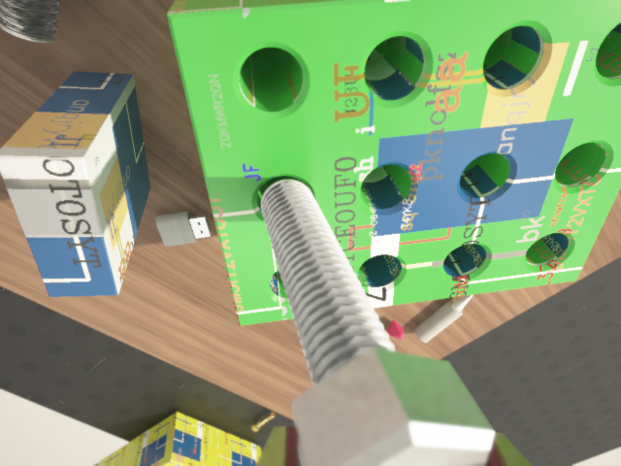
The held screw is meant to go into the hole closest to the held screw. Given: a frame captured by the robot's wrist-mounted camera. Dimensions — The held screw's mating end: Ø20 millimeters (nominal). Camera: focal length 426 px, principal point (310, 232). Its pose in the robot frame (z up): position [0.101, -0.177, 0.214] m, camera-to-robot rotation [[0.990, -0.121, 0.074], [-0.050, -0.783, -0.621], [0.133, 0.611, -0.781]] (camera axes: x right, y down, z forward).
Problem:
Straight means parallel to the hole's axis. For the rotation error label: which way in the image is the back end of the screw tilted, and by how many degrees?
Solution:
Right, 6°
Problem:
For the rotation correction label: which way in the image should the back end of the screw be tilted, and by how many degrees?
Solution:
Left, 6°
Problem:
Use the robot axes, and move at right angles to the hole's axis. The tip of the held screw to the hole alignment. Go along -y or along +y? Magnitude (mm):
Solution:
-y, 0.8 mm
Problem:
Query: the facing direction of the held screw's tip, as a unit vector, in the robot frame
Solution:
[-0.11, -0.10, -0.99]
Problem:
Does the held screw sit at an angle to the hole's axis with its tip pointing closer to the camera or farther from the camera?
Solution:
farther
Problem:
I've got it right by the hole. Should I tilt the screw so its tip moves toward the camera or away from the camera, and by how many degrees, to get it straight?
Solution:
Tip toward the camera, 5°
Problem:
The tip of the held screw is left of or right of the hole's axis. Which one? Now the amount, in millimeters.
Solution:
right, 0.8 mm
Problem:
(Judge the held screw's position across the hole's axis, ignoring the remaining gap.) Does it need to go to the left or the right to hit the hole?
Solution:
left
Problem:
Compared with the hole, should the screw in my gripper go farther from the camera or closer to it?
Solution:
It should go farther from the camera.
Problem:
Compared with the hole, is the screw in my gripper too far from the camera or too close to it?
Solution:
It's too close to the camera.
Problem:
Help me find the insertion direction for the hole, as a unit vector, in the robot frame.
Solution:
[0.00, 0.00, -1.00]
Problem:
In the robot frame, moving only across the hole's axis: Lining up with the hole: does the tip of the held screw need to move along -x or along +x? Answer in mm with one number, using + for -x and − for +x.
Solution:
0.8
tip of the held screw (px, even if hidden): (286, 201)
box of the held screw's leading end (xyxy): [262, 179, 309, 222]
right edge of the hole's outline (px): (310, 197)
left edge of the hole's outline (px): (257, 205)
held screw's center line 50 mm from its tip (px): (320, 283)
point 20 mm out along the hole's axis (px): (288, 234)
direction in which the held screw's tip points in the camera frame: [-0.23, -0.52, 0.82]
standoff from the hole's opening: 1.5 mm
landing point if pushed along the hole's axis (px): (286, 199)
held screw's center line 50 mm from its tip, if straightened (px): (301, 299)
